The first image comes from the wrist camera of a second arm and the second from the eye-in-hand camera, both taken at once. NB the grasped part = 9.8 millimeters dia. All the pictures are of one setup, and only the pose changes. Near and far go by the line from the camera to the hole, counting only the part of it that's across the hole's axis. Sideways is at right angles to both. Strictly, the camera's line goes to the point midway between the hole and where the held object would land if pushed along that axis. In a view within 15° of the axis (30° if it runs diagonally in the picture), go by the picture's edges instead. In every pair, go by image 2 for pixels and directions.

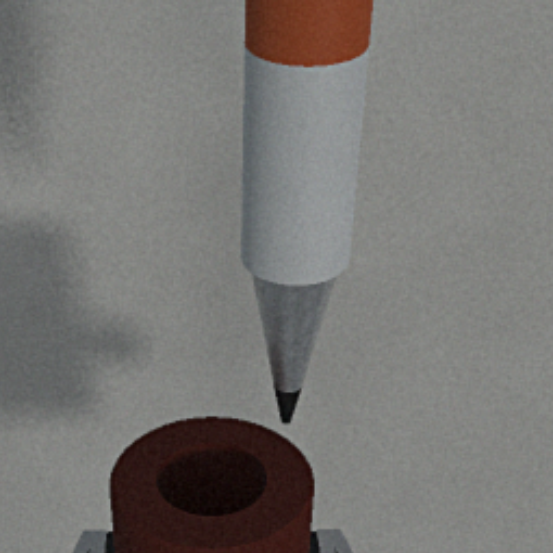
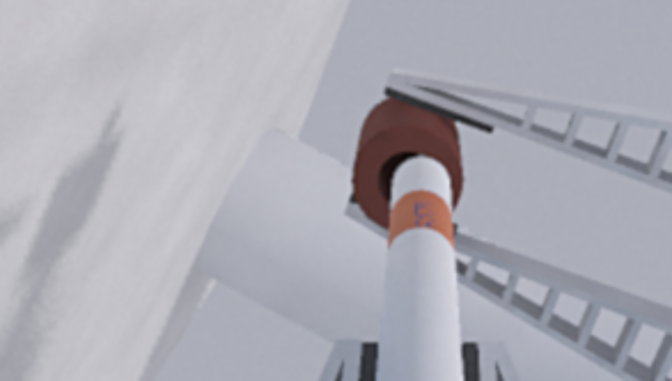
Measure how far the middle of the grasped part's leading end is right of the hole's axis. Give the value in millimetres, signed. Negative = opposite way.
2.5
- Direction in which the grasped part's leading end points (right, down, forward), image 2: [0.01, -0.40, 0.92]
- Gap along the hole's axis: 8.0 mm

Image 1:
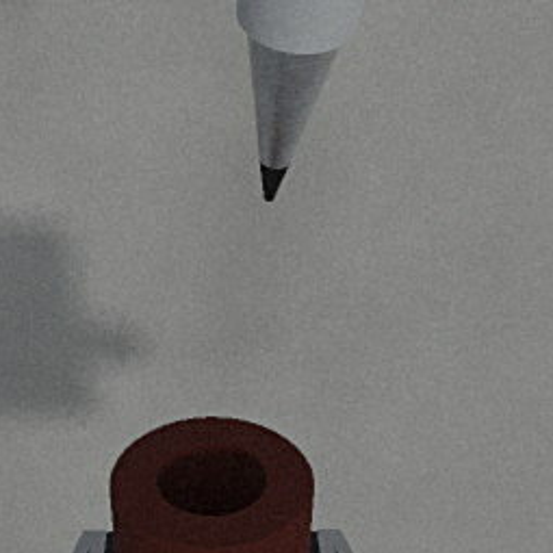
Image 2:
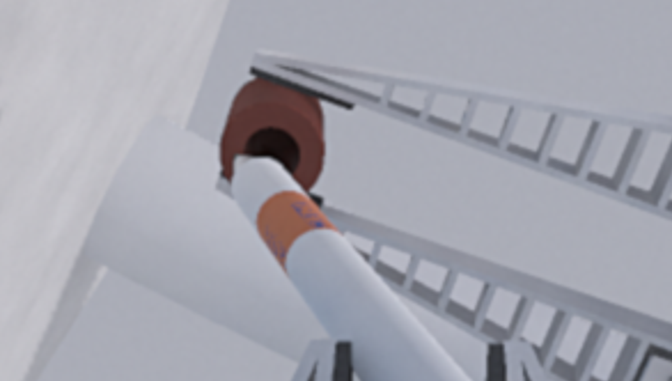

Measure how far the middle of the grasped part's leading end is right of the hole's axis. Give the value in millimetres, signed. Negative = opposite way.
-5.0
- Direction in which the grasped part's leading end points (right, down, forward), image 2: [-0.33, -0.39, 0.86]
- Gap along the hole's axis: 28.8 mm

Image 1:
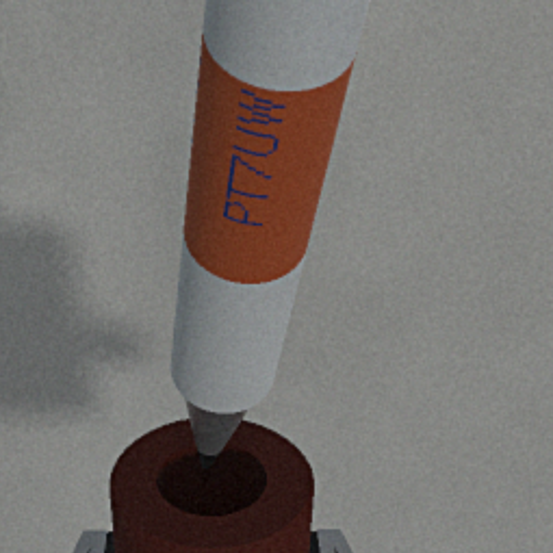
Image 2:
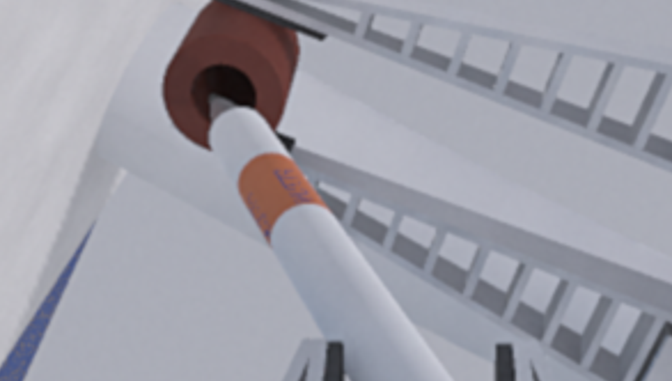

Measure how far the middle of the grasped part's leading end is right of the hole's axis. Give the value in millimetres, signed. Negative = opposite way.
-1.7
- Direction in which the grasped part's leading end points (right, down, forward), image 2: [-0.35, -0.50, 0.79]
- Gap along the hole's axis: 0.3 mm

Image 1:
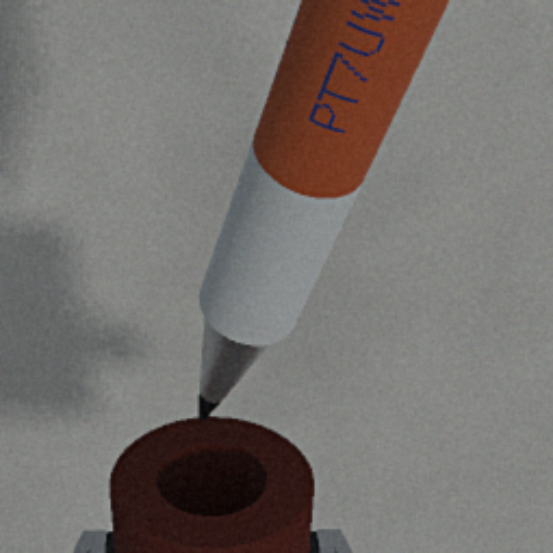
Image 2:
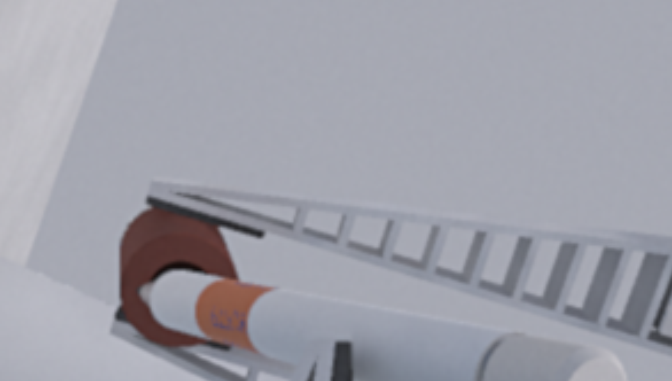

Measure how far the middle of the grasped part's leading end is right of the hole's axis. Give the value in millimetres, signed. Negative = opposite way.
-7.4
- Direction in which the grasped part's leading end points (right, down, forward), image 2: [-0.54, -0.11, 0.84]
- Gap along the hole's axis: 2.4 mm
